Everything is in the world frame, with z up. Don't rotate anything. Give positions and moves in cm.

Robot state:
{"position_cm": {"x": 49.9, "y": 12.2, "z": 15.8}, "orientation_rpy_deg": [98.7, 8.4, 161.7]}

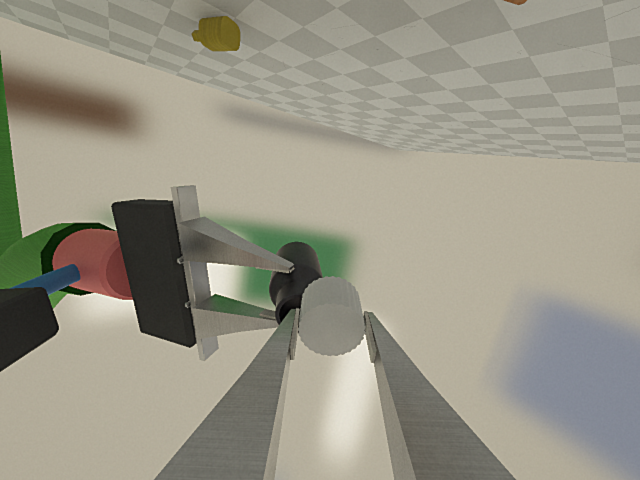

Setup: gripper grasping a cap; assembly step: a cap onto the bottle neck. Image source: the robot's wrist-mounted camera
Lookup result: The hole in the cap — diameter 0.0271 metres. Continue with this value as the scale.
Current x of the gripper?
49.9 cm

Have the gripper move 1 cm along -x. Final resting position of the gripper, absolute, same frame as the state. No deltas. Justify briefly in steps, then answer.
Now at {"x": 49.9, "y": 12.2, "z": 15.8}
Move by {"x": -1.0, "y": 0.0, "z": 0.0}
x: 49.9 - 1.0 = 48.9
y: 12.2 + 0.0 = 12.2
z: 15.8 + 0.0 = 15.8
Answer: {"x": 48.9, "y": 12.2, "z": 15.8}
